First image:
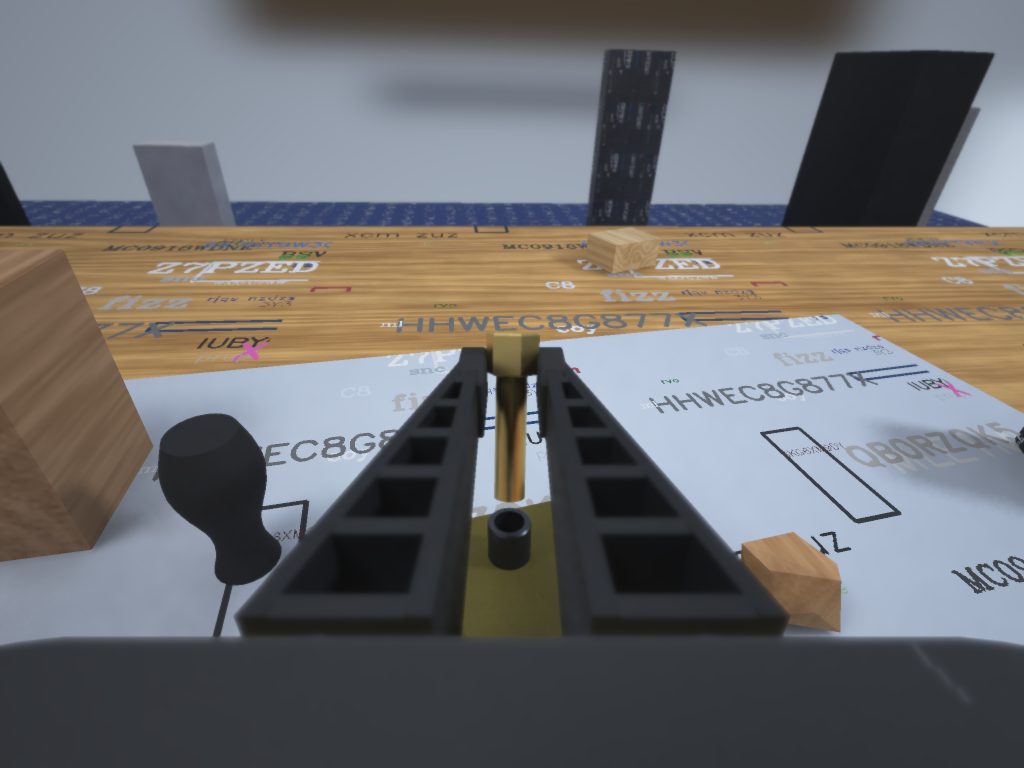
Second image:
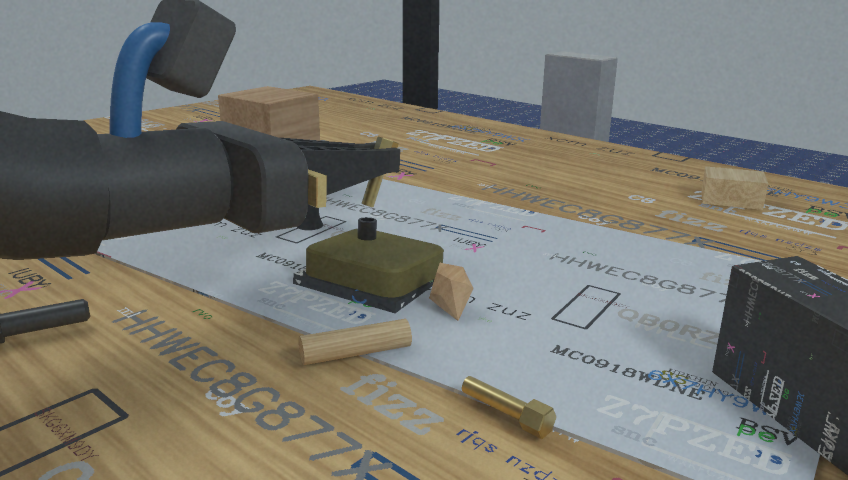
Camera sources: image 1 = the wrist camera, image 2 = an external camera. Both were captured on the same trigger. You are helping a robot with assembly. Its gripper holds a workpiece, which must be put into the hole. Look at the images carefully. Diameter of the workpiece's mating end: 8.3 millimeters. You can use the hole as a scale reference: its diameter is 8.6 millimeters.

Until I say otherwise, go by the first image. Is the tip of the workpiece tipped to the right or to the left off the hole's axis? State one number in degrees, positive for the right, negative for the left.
-1

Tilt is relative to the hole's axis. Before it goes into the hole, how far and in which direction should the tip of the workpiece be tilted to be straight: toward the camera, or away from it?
19° away from the camera
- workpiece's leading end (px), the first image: (509, 496)
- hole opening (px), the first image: (509, 521)
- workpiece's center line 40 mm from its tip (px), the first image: (512, 347)
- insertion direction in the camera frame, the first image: [0.00, 0.89, 0.46]
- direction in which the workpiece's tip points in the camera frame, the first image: [-0.02, 0.99, 0.15]
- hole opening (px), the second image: (367, 219)
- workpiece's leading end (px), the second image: (367, 205)
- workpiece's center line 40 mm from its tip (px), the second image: (386, 145)
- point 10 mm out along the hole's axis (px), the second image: (368, 204)
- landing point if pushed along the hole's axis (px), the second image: (366, 219)
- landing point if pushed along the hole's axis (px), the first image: (509, 523)
